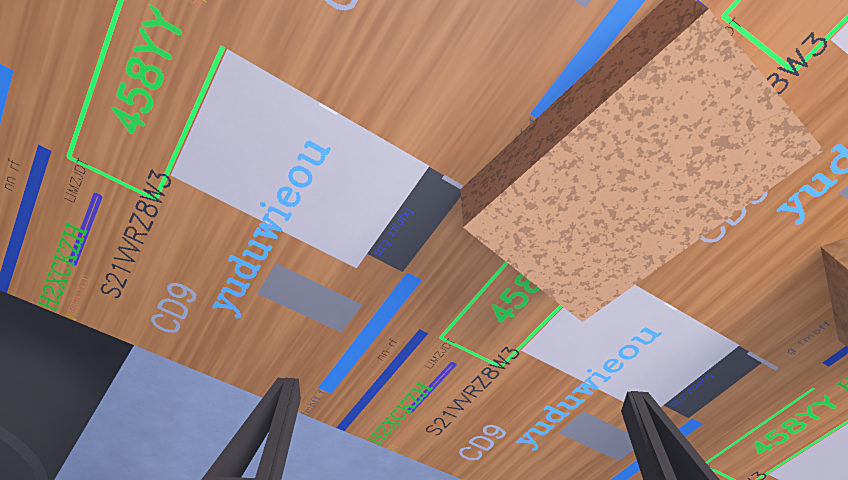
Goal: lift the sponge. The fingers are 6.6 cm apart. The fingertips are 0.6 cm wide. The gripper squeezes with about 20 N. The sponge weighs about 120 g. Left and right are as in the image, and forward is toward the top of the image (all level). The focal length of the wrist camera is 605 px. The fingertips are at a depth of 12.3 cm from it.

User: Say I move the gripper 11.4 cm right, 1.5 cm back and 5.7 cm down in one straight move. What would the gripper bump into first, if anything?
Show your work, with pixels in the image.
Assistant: Path of the gripper's tip: [462, 394] to [842, 285]
Height above the table: 10.8 cm to 5.1 cm
Nothing is in the way.
Answer: Nothing

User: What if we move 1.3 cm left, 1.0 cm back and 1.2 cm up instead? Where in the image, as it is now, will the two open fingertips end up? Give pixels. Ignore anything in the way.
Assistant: [229, 467] and [565, 479]

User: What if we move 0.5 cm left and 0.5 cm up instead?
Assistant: [272, 406] and [606, 418]

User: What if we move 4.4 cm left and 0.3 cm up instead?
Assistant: [79, 396] and [408, 409]

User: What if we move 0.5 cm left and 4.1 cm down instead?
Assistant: [308, 268] and [561, 278]

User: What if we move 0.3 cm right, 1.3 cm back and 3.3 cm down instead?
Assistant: [339, 328] and [592, 338]

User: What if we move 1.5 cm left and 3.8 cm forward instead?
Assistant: [182, 229] and [573, 245]

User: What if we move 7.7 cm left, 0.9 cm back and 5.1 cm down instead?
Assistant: [65, 273] and [299, 282]

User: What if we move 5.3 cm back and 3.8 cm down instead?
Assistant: [343, 415] and [559, 423]
